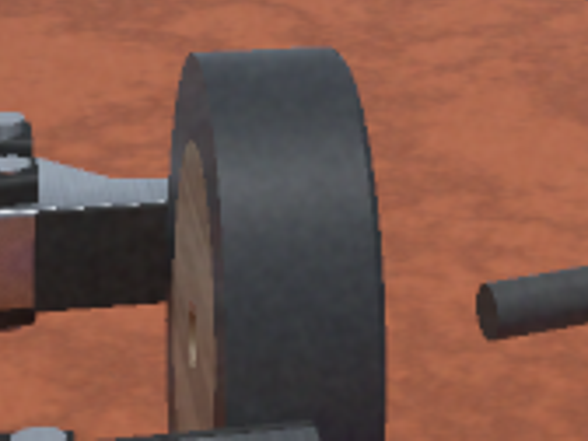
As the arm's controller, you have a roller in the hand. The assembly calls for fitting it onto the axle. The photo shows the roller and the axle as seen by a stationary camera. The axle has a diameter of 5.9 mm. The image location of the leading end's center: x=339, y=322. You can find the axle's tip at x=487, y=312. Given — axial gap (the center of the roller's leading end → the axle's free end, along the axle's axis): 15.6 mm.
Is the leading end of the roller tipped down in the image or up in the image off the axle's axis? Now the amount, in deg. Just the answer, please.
Down, 5°
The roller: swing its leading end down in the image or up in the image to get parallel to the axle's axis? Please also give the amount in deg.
Up, 5°
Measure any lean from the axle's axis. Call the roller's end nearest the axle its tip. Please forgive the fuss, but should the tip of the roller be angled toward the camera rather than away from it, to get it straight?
No
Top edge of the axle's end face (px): x=483, y=283
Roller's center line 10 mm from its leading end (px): x=237, y=330
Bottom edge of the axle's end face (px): x=490, y=341
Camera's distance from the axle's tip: 27.4 cm
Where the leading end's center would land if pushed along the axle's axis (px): x=485, y=297
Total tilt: 10°
